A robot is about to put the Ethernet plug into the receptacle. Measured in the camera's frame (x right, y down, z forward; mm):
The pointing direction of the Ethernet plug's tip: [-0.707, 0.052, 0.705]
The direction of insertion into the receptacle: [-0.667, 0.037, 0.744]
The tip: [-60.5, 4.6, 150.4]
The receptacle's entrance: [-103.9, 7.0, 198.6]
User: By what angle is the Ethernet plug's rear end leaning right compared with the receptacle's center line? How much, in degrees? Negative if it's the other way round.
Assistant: +3
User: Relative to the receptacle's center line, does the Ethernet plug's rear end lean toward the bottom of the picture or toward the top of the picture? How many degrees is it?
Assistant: 1° up
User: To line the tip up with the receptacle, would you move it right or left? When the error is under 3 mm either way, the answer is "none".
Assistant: none
